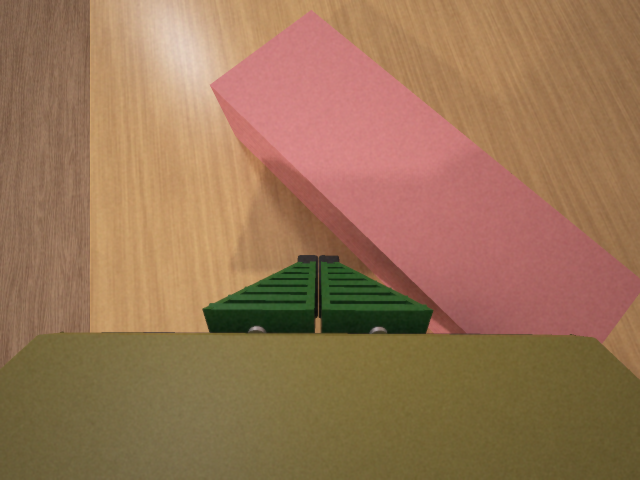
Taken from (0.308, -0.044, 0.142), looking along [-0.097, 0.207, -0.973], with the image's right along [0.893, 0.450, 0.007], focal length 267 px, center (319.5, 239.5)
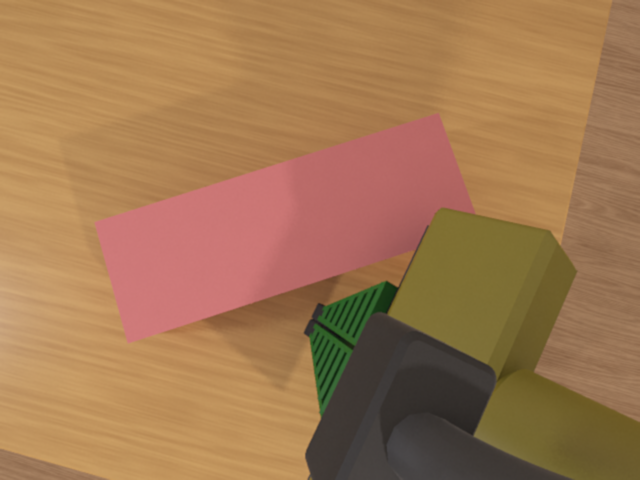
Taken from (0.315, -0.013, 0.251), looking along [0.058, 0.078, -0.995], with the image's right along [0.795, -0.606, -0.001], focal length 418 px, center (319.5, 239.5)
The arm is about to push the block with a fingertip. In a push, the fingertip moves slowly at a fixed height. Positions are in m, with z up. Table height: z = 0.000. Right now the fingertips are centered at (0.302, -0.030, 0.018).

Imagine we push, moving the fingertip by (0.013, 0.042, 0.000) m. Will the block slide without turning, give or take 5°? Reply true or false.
true

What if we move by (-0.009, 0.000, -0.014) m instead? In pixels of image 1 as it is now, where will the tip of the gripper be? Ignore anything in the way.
(303, 264)

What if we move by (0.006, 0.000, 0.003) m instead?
(329, 275)

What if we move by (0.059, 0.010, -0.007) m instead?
(439, 308)
